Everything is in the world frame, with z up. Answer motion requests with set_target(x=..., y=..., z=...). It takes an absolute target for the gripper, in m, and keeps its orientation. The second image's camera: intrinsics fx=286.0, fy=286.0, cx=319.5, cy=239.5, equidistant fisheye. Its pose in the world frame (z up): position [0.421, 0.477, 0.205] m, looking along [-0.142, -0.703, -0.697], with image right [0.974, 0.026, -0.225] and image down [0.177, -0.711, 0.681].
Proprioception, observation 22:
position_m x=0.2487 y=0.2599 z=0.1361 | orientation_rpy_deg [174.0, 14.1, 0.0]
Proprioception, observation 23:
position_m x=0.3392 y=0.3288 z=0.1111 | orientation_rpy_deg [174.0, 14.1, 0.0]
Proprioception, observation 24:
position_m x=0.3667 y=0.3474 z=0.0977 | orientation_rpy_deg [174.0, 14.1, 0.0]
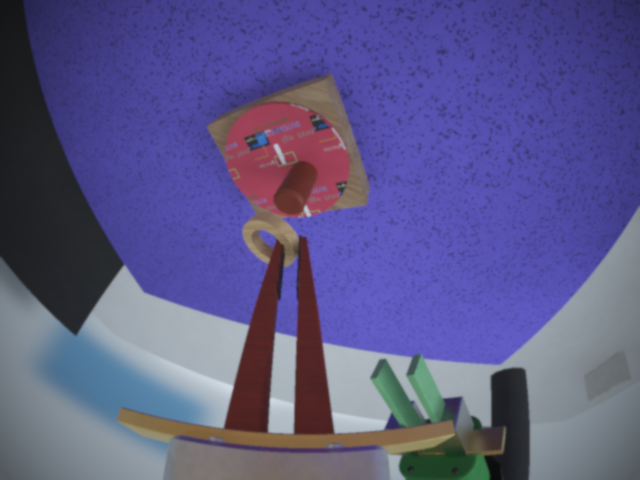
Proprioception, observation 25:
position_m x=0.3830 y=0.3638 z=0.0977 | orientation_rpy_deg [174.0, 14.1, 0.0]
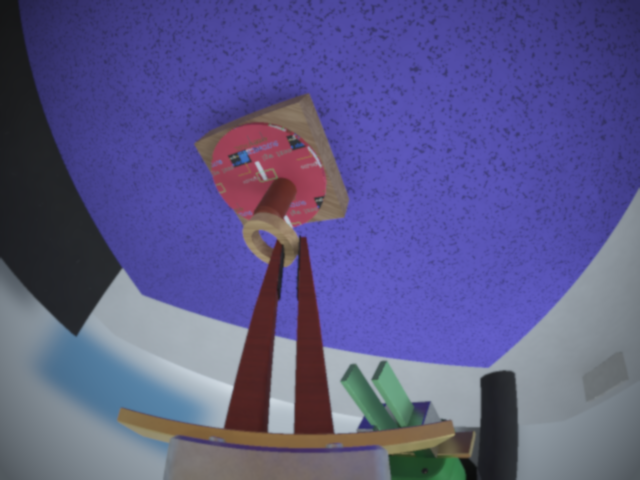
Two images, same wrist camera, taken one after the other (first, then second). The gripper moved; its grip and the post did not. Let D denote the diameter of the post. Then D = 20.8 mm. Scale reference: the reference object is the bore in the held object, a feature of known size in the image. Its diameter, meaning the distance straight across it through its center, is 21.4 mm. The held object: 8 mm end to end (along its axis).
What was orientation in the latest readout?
[174.0, 14.1, 0.0]
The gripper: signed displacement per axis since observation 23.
x=0.0438 y=0.0350 z=-0.0134
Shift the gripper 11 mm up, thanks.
set_target(x=0.3830, y=0.3638, z=0.1087)
